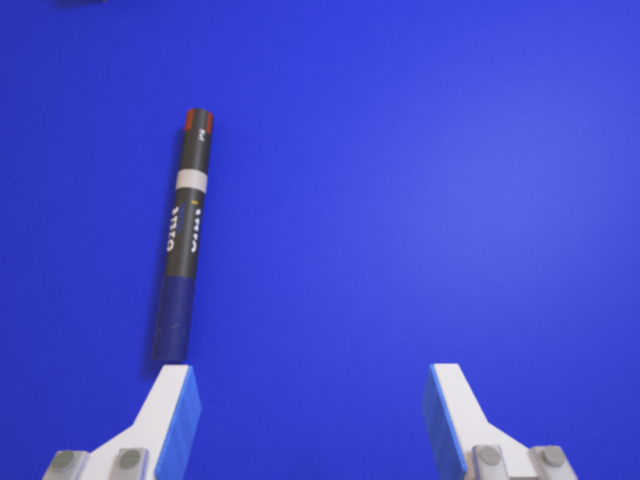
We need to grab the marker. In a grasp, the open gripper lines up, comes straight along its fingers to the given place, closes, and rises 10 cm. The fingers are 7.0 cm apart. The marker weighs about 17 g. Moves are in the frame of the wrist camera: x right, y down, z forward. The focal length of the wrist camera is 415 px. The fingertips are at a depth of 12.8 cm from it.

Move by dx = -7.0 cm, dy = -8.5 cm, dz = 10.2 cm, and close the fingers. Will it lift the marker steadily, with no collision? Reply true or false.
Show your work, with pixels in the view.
Open fingertips: (125, 167) and (252, 167)
Their height above the table: 1.5 cm
Way in: clear.
The fingers overlap it by 1.4 cm from their tips.
Width at the pads: 1.5 cm
Once gripped, the pads press on it head-on.
Weight: about 17 g
Center of mass: (186, 226)
The pads can hold that.
Answer: true

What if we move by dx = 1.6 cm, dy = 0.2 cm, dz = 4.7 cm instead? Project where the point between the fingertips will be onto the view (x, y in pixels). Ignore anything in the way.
(351, 351)

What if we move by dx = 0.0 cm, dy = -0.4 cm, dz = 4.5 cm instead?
(313, 340)

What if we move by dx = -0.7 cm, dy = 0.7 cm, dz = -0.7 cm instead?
(287, 419)

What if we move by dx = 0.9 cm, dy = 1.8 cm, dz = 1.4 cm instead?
(338, 426)

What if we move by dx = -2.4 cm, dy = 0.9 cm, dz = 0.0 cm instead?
(232, 414)

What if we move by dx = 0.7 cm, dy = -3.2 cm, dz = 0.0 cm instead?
(334, 284)

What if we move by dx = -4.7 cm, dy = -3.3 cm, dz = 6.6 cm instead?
(214, 265)
